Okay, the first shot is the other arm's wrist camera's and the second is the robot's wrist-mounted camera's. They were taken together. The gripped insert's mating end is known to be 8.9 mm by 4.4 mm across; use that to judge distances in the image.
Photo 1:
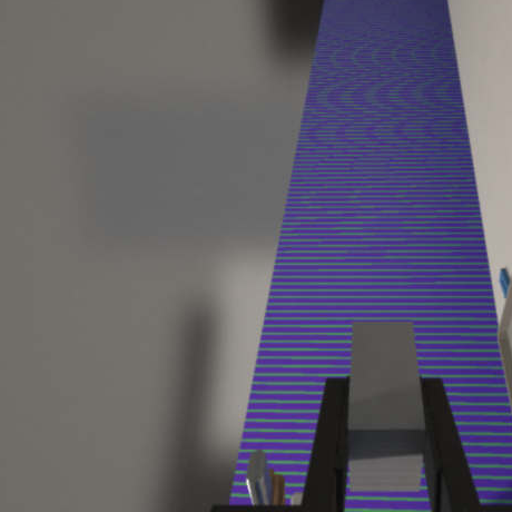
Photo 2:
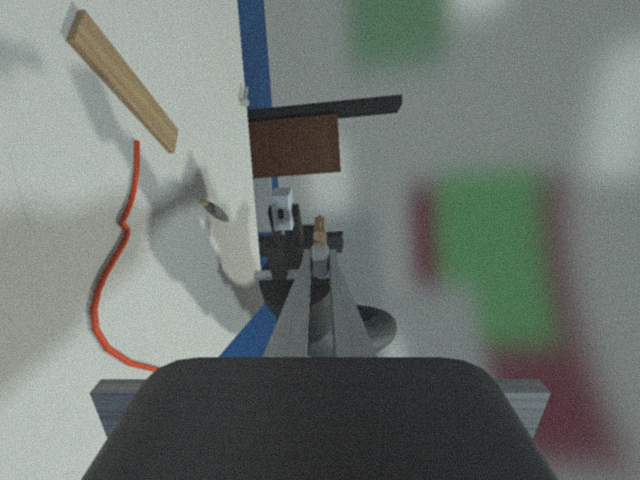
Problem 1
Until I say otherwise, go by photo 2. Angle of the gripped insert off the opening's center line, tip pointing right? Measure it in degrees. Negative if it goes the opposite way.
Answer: -1
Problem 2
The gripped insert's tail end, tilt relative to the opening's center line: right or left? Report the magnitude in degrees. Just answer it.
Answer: Right, 1 deg
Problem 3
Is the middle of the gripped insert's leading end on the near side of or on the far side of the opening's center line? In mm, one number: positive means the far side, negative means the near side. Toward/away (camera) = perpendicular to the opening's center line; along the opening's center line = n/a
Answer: -7.8
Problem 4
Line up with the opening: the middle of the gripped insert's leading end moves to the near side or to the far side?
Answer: Far side
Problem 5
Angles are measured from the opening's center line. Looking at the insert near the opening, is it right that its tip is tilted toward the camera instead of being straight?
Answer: No
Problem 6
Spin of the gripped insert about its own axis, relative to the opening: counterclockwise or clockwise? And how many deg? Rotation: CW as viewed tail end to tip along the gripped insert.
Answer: Clockwise, 3 deg
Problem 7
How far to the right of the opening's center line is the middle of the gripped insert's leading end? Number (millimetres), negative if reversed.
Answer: 32.0
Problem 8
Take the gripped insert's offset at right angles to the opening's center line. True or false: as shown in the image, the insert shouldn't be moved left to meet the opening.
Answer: False
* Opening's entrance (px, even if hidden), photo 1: (385, 433)
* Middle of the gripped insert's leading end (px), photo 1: (256, 465)
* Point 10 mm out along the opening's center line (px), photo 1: (384, 457)
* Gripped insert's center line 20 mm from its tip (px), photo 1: (264, 502)
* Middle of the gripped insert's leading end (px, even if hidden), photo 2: (320, 219)
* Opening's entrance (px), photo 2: (280, 214)
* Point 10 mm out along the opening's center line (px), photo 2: (278, 219)
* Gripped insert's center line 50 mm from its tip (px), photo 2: (320, 245)
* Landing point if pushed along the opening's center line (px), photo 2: (320, 214)
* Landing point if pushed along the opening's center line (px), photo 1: (250, 438)
